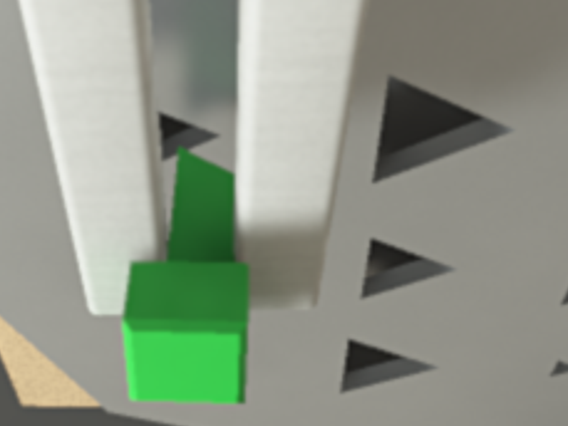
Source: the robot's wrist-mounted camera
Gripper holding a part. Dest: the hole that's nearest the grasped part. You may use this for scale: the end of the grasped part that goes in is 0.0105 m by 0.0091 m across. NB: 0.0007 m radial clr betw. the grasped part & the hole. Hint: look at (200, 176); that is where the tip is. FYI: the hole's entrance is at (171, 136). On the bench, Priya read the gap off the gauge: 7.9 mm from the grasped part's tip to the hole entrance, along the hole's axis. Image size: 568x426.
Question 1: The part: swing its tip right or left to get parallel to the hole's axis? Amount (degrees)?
left, 1°

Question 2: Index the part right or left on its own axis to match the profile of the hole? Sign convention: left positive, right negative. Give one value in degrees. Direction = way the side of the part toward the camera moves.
2

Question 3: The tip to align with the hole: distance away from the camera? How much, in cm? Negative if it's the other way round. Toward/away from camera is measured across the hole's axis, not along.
0.04

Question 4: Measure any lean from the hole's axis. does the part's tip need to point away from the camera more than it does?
no

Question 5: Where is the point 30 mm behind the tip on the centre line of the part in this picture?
(188, 327)

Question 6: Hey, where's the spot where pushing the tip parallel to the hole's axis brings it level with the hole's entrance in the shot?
(202, 136)

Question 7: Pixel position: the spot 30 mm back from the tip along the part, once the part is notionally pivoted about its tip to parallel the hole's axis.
(192, 356)
